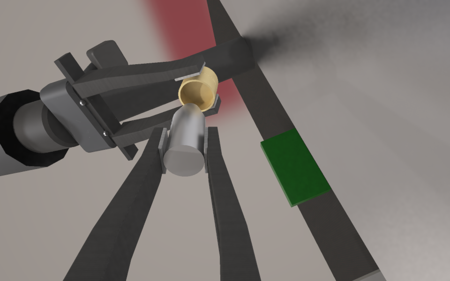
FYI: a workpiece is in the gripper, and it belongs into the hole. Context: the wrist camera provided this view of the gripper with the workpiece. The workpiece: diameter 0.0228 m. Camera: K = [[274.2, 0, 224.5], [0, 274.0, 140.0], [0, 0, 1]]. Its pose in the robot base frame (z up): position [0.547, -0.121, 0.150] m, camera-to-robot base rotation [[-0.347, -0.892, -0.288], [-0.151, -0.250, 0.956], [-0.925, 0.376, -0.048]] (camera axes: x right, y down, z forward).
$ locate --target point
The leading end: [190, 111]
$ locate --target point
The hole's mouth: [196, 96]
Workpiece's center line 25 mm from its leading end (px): [188, 130]
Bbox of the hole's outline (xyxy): [180, 81, 213, 110]
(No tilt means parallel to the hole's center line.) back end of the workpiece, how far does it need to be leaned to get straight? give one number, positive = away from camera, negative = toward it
+6°
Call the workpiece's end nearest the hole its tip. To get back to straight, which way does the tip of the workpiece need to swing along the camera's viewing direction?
Toward the camera
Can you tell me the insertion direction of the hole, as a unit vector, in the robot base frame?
[0.31, 0.88, -0.35]
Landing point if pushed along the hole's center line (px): [193, 102]
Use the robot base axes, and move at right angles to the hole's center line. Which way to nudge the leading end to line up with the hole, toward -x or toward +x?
+x
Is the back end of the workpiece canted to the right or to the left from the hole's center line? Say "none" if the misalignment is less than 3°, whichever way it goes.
Right
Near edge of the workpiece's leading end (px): [193, 103]
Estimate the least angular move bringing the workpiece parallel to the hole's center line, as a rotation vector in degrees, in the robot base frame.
[-8, 2, -2]
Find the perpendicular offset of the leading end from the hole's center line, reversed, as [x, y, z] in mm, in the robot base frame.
[3.7, -2.8, -3.7]
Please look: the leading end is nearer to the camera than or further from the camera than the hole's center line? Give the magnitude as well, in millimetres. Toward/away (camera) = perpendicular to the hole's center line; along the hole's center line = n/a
5.9 mm further
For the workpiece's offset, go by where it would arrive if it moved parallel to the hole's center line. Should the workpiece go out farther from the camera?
No
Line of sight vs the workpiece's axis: 30°
